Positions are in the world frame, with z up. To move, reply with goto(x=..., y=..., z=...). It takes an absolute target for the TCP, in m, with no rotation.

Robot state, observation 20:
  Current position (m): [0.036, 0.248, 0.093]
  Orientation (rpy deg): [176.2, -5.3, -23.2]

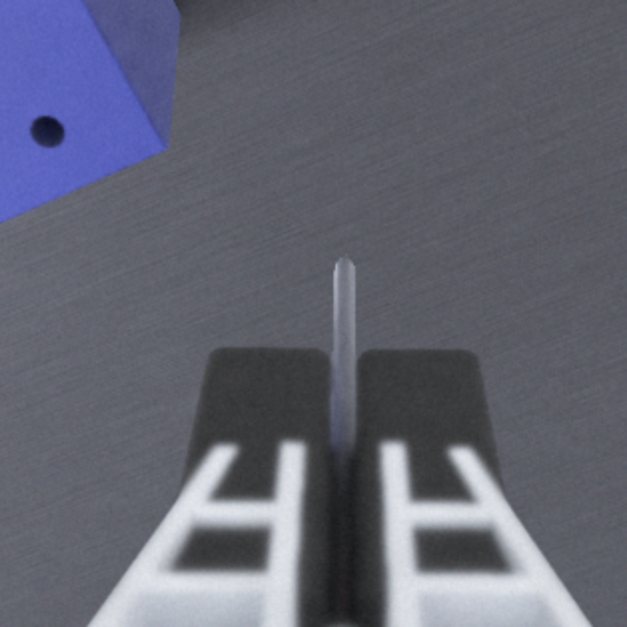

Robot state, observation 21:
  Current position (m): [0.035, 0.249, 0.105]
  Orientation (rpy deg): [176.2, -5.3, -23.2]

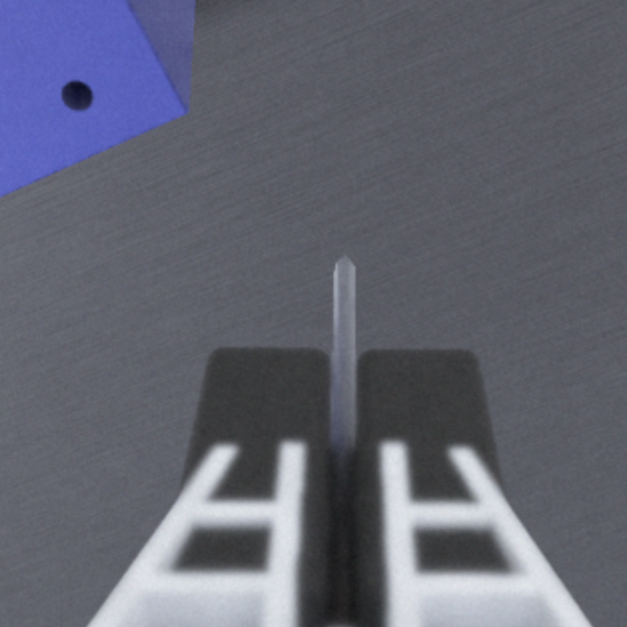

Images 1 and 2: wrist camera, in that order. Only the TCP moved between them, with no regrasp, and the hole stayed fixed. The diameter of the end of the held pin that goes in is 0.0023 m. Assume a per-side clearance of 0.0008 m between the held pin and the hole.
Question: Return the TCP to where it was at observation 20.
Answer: goto(x=0.036, y=0.248, z=0.093)

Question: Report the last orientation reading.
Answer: [176.2, -5.3, -23.2]
